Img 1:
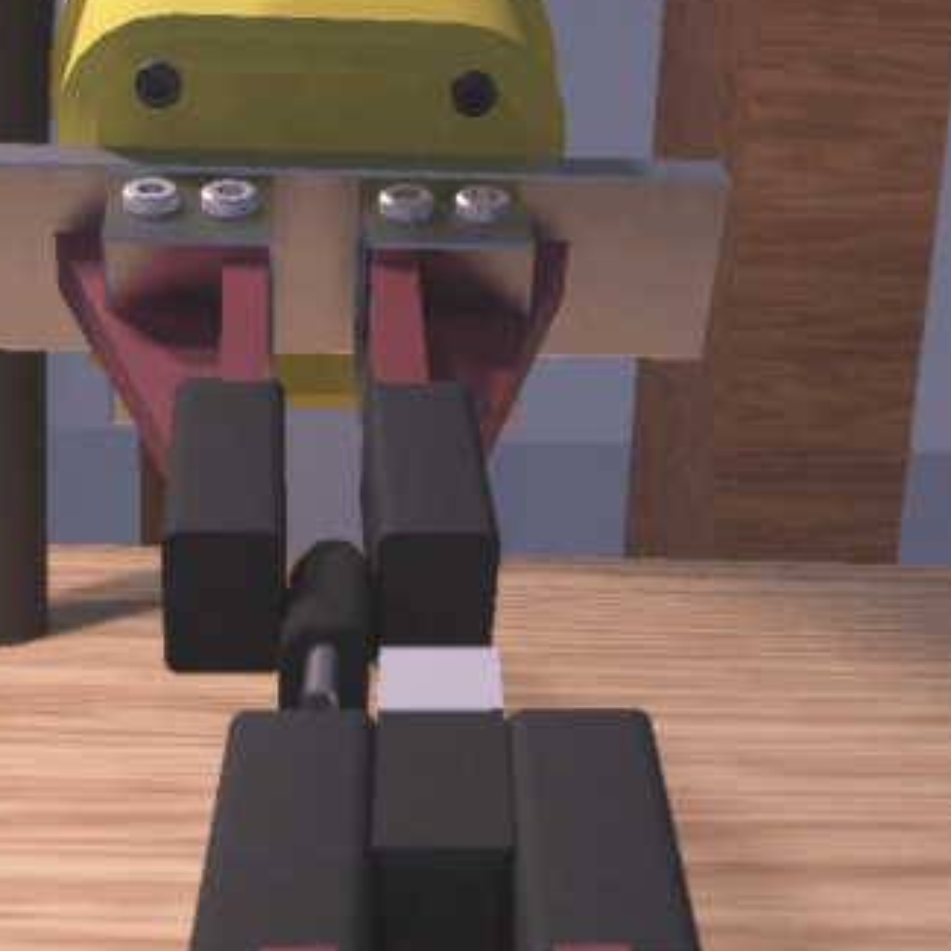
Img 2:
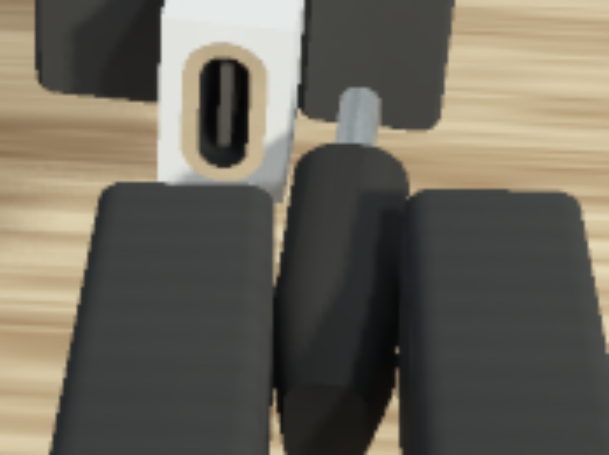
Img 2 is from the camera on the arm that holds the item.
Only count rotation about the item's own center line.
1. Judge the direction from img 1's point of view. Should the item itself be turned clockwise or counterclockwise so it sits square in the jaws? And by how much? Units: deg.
0 deg
